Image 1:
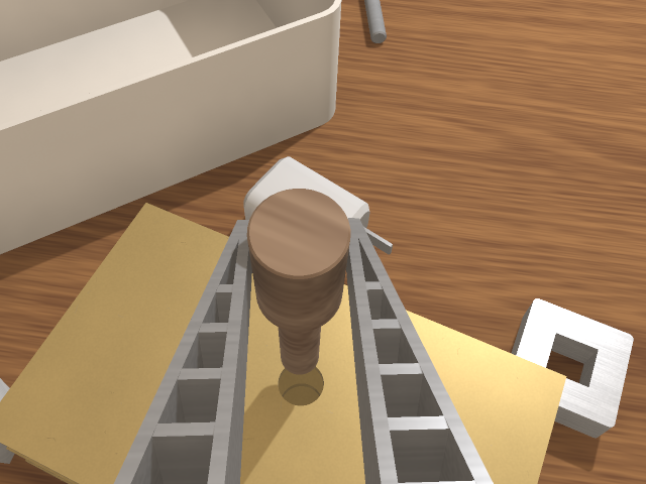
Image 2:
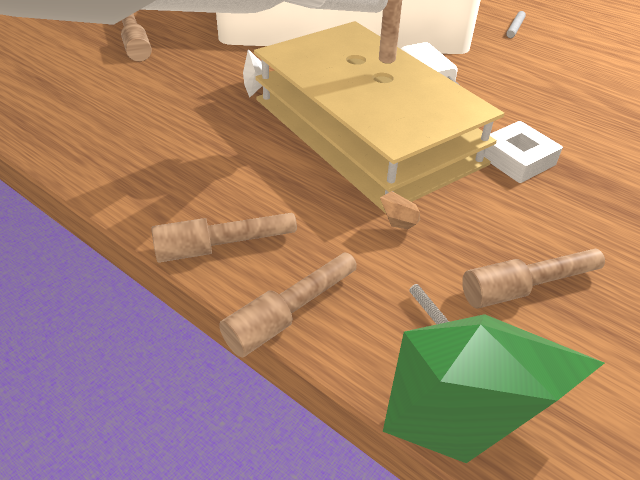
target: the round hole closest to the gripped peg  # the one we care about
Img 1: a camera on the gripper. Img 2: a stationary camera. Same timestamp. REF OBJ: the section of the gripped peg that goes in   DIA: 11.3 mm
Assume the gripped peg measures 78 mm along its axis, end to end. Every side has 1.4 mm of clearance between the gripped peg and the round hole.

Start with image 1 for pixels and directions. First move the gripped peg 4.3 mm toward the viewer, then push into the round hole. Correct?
No. Swing the gripped peg's top 3° away from the viewer, pivoting on its tip. Then make that move, and guide it straight in.
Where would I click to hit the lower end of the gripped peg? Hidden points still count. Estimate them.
[299, 357]
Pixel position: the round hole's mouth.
[300, 383]
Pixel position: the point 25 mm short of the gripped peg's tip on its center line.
[299, 327]
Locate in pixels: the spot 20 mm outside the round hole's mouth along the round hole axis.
[300, 359]
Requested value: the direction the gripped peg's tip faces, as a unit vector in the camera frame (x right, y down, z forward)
[-0.03, 0.47, 0.88]
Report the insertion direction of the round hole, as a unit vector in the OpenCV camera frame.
[-0.02, 0.52, 0.86]
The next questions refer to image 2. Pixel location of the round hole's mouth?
[383, 77]
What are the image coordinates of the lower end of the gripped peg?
[387, 59]
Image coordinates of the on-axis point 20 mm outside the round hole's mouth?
[386, 49]
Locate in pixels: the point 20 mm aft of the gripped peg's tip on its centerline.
[389, 31]
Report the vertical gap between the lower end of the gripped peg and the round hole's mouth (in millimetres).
11.0
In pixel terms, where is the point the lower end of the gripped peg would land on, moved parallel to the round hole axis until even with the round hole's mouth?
[385, 75]
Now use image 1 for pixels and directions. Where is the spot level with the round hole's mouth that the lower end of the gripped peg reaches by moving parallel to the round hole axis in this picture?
[300, 370]
